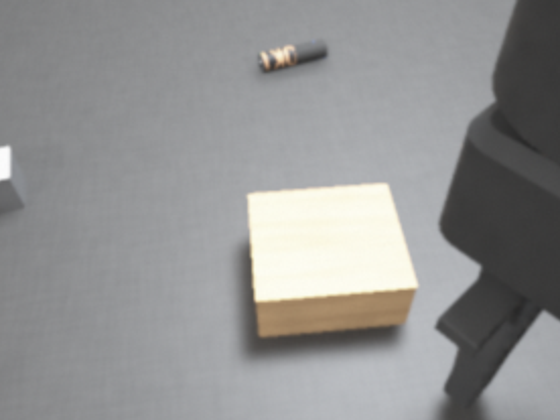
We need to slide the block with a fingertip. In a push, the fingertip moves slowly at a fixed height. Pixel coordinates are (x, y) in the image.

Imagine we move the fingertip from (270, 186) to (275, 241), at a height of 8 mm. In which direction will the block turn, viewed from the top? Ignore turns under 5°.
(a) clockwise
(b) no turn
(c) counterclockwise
c
